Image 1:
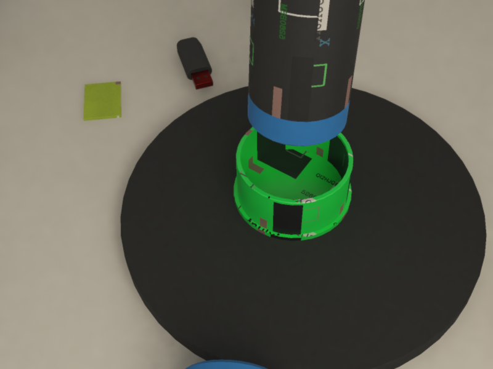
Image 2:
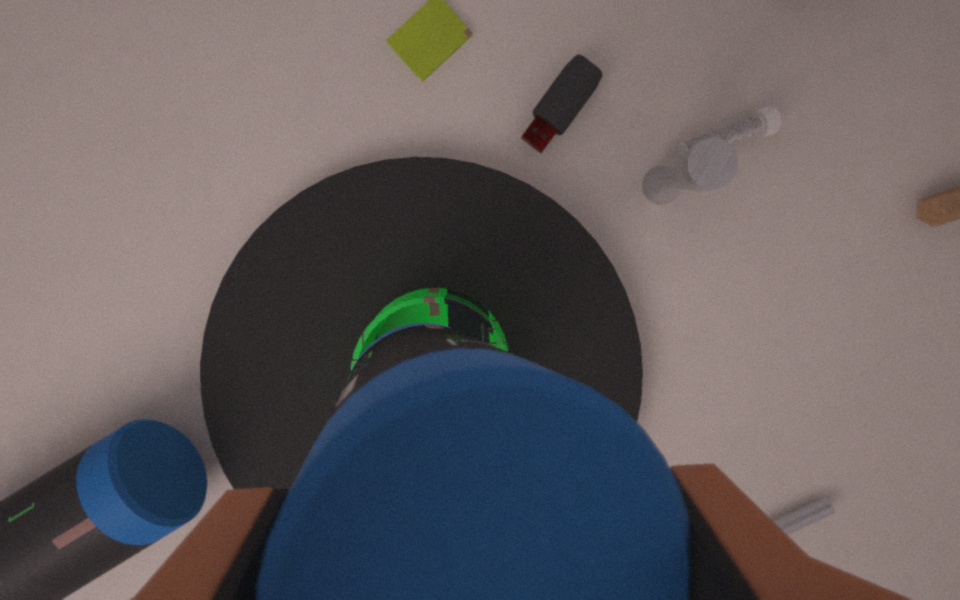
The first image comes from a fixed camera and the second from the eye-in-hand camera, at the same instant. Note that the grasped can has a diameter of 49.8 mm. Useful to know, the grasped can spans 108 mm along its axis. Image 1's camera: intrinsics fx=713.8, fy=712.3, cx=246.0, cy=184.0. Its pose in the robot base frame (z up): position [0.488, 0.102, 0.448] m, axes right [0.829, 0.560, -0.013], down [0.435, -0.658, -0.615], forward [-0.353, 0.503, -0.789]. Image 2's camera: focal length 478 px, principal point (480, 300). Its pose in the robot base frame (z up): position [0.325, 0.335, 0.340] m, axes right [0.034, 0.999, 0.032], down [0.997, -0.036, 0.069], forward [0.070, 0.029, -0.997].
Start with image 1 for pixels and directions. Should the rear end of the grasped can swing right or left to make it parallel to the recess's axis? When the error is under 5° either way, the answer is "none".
none
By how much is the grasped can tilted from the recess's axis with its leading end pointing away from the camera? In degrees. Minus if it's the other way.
-10
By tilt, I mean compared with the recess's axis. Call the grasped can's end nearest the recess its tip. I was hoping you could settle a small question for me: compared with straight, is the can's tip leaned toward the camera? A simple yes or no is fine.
Yes
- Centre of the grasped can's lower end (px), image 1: (296, 117)
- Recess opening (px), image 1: (294, 156)
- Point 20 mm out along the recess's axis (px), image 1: (296, 131)
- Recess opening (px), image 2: (430, 376)
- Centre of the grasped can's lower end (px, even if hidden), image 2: (423, 398)
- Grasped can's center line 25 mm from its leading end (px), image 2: (429, 416)
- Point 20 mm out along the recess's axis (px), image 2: (426, 389)
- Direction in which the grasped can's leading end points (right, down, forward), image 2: [-0.19, 0.00, 0.98]
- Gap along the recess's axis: 3.06 cm
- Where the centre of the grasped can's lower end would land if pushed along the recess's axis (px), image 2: (430, 376)
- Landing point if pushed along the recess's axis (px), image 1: (294, 156)
